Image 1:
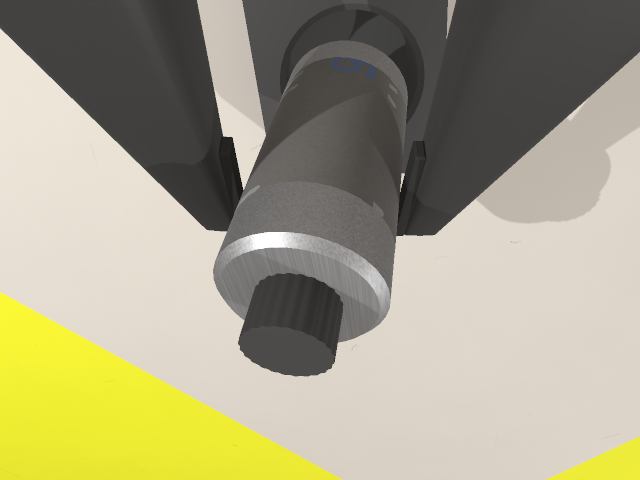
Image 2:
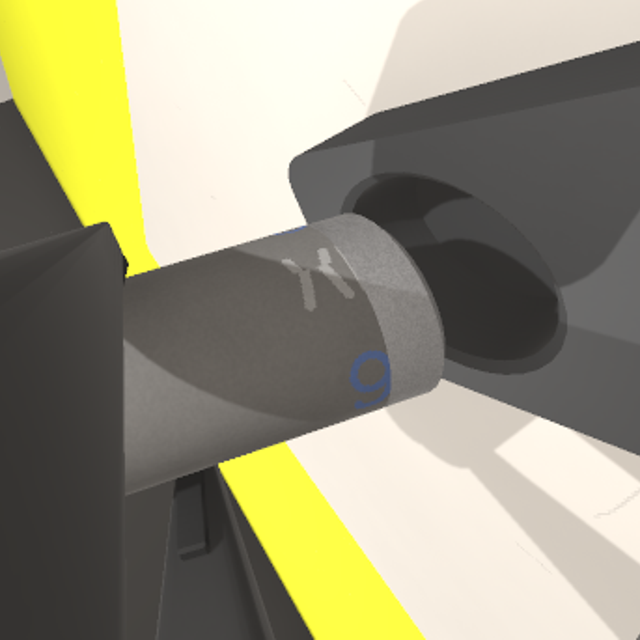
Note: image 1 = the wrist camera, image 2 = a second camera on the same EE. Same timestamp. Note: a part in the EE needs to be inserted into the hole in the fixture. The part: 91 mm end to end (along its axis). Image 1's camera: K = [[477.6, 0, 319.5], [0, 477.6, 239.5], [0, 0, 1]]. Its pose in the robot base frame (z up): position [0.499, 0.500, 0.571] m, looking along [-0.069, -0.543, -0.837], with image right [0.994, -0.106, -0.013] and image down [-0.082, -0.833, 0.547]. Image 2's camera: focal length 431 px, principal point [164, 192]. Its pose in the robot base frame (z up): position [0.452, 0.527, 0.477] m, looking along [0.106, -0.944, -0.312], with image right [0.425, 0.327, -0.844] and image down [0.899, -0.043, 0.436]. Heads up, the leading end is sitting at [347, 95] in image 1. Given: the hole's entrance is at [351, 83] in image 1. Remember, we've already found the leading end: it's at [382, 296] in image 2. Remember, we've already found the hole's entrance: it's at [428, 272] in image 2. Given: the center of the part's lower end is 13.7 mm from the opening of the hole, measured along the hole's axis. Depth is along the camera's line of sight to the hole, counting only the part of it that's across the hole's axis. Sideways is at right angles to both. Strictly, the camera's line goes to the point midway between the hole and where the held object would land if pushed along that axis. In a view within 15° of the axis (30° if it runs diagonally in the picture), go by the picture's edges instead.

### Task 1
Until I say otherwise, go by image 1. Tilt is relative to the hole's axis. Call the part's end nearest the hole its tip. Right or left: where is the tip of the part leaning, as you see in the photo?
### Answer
right
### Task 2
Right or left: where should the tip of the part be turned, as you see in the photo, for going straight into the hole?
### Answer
left
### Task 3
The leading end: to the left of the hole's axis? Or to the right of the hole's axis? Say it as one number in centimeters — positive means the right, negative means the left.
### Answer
-0.19
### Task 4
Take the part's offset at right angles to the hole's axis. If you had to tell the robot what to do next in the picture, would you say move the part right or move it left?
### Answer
I'd say move it right.
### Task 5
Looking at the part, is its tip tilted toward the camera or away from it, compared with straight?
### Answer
toward
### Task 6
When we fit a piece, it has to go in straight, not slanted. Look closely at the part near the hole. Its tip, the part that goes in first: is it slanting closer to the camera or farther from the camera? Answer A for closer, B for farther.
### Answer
A
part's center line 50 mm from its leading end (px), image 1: [321, 204]
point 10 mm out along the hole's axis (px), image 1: [353, 91]
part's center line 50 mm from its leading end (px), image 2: [154, 368]
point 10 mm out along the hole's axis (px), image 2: [398, 295]
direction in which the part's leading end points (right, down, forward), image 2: [0.96, -0.26, 0.09]
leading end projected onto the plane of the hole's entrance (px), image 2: [425, 264]
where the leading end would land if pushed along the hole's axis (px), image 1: [346, 83]
